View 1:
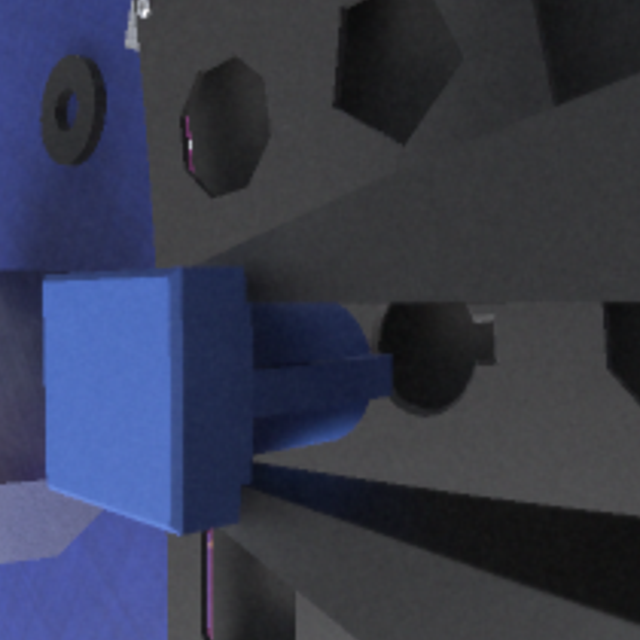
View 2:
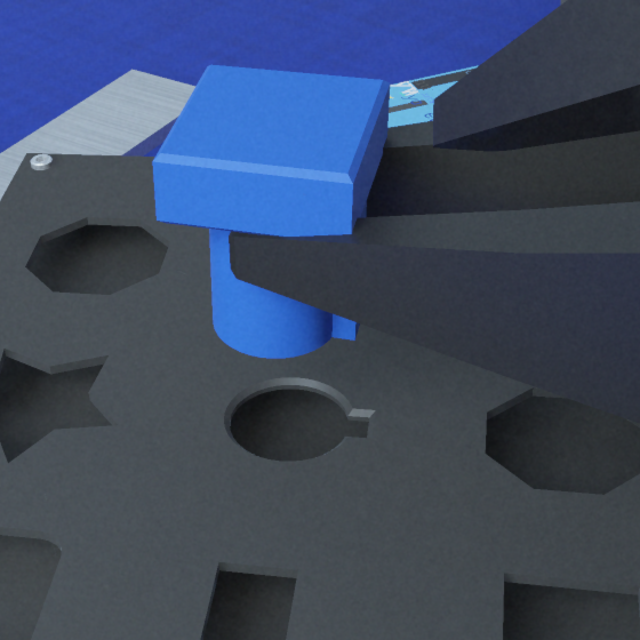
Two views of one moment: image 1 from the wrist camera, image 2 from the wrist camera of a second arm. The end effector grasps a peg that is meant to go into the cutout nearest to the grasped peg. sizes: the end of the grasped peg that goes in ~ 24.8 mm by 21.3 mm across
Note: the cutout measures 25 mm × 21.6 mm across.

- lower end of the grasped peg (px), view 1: (318, 370)
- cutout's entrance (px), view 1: (422, 345)
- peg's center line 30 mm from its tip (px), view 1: (161, 387)
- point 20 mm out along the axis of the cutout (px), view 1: (343, 349)
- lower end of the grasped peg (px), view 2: (275, 318)
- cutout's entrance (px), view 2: (288, 417)
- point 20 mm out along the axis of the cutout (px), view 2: (286, 329)
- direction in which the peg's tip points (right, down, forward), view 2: [0.08, 0.78, 0.63]
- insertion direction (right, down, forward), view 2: [0.10, 0.80, 0.59]
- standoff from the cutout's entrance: 24.3 mm
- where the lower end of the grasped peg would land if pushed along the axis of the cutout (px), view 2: (279, 427)
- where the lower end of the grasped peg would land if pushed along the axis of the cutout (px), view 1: (417, 363)

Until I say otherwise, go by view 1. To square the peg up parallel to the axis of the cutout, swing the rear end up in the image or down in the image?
up

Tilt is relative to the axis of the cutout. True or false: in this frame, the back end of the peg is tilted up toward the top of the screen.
False

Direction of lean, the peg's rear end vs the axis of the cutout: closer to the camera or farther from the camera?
closer

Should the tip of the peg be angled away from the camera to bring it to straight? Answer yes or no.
no

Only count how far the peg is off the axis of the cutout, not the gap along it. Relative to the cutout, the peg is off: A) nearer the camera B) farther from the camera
B

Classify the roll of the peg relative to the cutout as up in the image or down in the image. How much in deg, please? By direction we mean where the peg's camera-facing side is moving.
down, 6 deg

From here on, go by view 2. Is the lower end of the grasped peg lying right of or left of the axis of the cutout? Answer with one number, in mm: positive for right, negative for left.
-1.7

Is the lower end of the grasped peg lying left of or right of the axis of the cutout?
left
